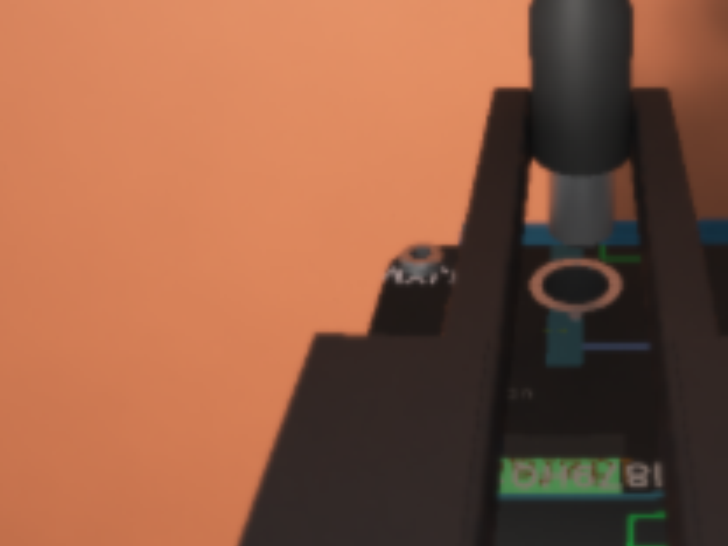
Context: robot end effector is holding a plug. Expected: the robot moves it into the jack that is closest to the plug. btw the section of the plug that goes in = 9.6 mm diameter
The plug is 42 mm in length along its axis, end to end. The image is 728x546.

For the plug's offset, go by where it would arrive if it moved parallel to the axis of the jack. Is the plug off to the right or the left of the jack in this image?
The right
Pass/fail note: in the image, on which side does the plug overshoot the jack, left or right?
Right
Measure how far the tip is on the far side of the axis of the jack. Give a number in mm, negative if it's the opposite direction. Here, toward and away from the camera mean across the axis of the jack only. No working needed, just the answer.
1.7
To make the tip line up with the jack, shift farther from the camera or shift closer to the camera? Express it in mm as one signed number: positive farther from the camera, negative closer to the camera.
-1.7
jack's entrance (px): [575, 284]
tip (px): [580, 236]
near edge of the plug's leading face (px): [581, 248]
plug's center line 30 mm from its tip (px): [580, 47]
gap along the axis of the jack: 7.6 mm
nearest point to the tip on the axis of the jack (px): [575, 242]
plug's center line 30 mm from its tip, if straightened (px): [579, 47]
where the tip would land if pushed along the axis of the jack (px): [581, 277]
